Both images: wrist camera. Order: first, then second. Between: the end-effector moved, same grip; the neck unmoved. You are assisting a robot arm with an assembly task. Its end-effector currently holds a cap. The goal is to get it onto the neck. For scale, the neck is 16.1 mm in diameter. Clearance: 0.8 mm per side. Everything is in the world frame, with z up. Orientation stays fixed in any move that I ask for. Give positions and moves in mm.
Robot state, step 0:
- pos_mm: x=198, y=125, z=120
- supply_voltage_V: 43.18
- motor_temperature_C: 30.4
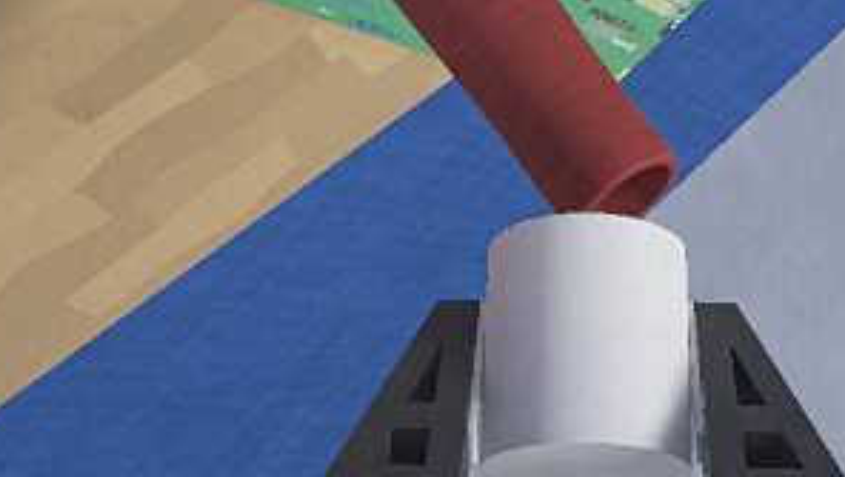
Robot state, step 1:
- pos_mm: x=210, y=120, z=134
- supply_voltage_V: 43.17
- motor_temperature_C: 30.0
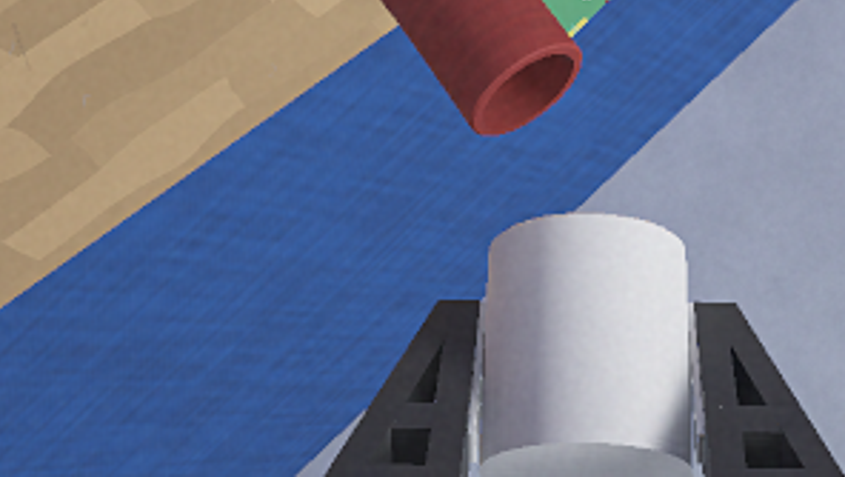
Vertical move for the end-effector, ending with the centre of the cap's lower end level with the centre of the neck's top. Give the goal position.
x=210, y=120, z=112
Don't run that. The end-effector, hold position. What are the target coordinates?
x=210, y=120, z=134
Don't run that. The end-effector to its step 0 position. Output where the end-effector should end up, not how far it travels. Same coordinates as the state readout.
x=198, y=125, z=120
